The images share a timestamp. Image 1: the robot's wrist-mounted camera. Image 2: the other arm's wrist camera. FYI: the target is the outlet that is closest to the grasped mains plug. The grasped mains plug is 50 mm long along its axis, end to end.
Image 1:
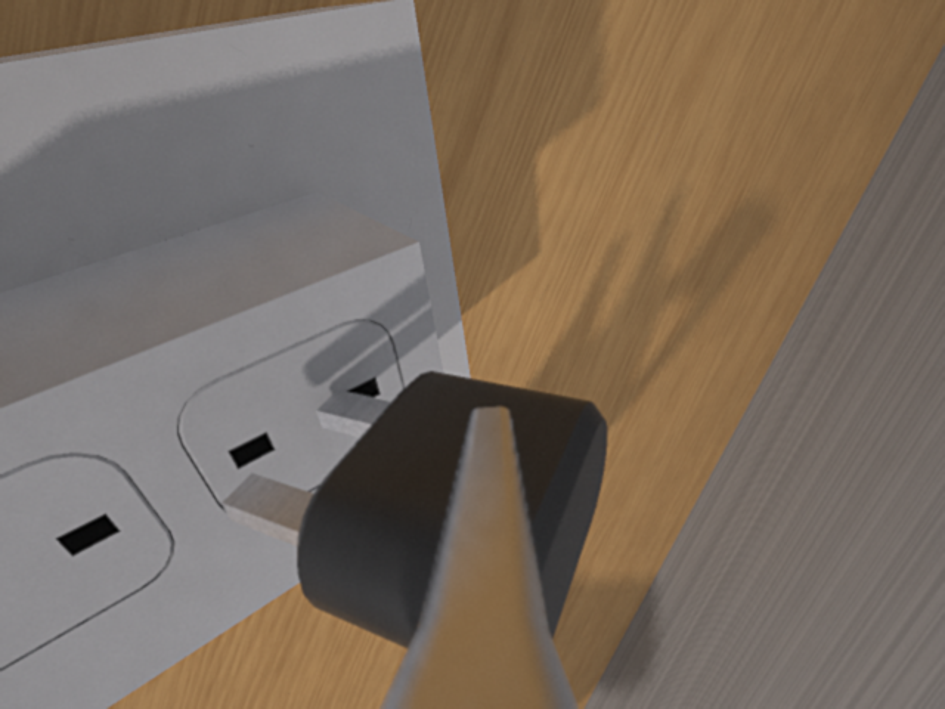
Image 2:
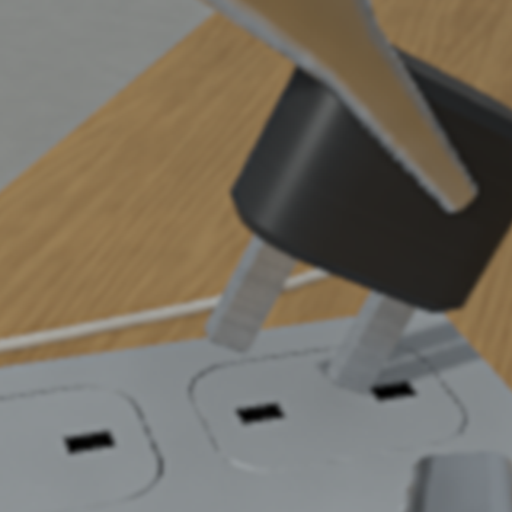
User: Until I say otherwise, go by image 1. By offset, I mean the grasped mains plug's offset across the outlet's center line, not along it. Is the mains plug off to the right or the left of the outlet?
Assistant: It's off to the left.
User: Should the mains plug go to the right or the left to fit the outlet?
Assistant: It should go to the right.
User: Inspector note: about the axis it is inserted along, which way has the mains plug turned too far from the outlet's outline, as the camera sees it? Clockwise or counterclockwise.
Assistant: clockwise
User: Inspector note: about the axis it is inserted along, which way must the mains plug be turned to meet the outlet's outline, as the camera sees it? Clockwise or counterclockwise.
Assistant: counterclockwise
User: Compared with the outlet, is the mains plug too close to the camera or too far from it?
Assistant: Too close
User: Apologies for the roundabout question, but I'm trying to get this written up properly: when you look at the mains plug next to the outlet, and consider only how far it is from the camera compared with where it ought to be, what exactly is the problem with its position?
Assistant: It's too close to the camera
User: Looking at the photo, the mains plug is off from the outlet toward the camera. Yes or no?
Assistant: Yes
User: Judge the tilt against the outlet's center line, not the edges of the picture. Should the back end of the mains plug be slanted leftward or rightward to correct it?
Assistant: It should be slanted leftward.
